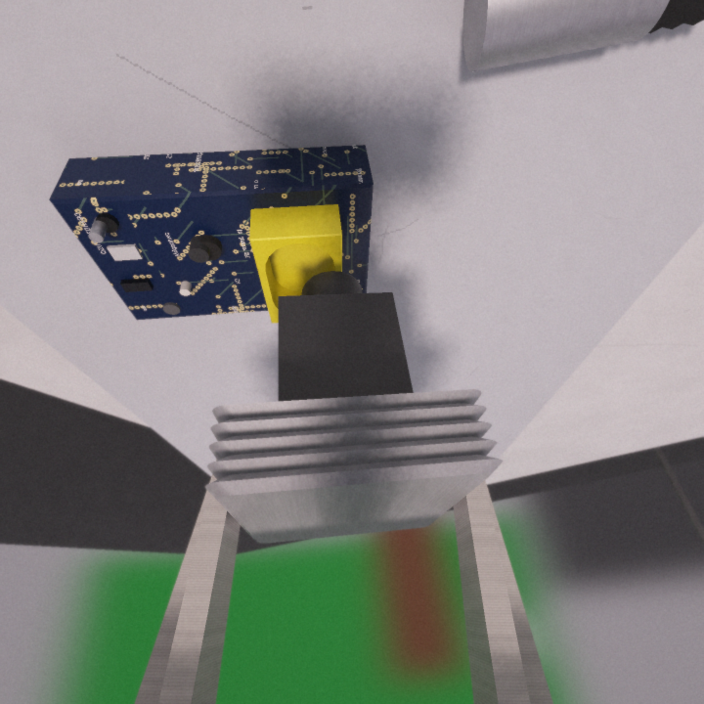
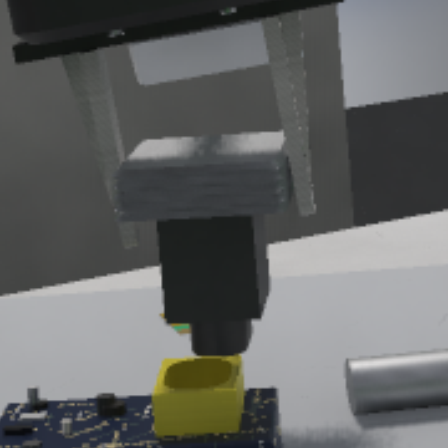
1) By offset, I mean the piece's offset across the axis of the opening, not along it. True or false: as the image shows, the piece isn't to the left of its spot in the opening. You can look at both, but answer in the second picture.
True
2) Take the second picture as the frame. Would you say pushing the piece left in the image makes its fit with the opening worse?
No
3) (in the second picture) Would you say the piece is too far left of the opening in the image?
No
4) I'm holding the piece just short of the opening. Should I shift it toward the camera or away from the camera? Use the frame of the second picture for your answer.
I should shift it away from the camera.
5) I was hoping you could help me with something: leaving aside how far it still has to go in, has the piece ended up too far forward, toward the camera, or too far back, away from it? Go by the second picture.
forward
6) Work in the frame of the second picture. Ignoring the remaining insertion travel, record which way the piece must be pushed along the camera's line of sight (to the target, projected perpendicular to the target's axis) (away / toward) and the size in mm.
Away, 1.0 mm
